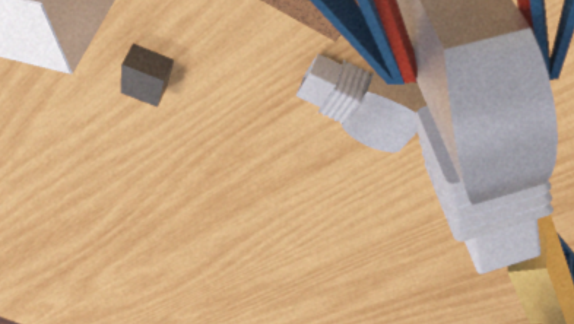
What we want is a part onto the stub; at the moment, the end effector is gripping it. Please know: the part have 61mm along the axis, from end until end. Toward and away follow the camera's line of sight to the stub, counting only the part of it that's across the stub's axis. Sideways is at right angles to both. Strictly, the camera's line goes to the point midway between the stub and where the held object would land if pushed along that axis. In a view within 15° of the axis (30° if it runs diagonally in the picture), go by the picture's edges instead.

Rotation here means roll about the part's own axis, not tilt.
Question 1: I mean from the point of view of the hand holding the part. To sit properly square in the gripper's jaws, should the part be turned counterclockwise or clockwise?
clockwise
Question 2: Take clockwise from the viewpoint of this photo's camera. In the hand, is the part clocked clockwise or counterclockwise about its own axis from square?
counterclockwise
